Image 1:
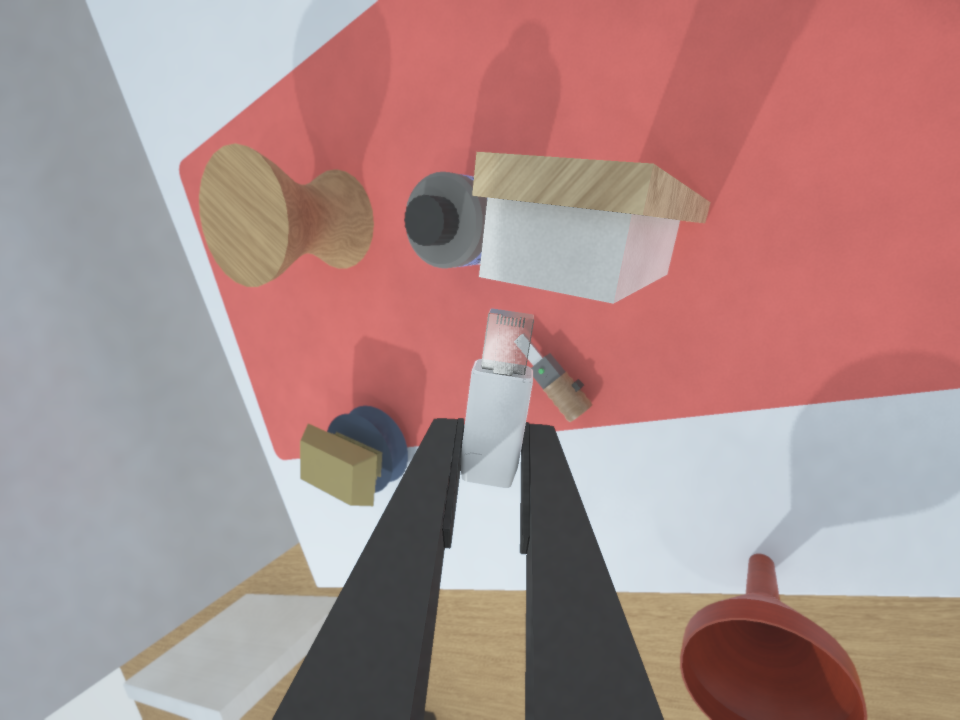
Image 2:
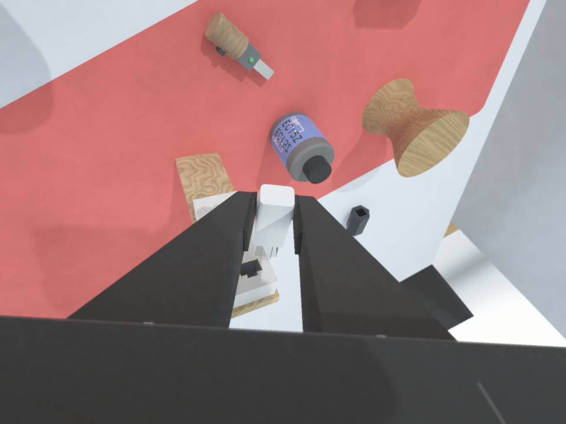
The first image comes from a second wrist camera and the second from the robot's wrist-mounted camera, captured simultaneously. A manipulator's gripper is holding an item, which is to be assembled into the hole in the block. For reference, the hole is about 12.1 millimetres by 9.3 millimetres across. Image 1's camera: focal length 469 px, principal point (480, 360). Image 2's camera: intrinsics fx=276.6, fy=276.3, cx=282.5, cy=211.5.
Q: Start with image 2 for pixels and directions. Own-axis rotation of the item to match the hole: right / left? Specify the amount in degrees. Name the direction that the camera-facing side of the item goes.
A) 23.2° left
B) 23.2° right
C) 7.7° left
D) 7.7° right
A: B

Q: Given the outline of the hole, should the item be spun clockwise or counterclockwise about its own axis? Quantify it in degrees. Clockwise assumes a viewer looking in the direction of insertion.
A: counterclockwise, 23.2°

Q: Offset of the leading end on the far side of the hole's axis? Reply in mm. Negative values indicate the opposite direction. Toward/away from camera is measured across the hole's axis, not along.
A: +5.5

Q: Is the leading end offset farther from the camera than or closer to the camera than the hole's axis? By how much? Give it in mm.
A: farther, 5.5 mm

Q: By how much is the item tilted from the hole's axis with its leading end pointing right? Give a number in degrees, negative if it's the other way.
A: -1.0

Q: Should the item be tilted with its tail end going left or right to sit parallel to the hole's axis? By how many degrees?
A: left, 1.0°

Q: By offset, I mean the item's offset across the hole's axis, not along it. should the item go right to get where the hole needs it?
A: no

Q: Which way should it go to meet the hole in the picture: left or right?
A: Left

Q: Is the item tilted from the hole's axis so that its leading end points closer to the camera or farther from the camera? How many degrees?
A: farther, 1.8°

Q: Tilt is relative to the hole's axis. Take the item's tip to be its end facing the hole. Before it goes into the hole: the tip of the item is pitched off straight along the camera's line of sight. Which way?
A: Away from the lens
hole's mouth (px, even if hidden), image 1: (549, 280)
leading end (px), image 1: (511, 313)
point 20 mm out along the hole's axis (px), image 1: (537, 359)
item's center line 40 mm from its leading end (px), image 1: (490, 451)
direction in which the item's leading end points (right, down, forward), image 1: [0.13, -0.95, -0.29]
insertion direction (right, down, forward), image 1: [0.11, -0.94, -0.32]
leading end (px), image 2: (265, 251)
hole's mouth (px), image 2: (249, 267)
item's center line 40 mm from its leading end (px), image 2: (275, 206)
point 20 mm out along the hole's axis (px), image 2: (251, 248)
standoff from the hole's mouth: 10.2 mm
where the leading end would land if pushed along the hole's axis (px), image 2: (263, 260)
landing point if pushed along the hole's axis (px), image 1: (517, 273)

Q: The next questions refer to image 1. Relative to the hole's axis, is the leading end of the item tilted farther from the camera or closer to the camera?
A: farther
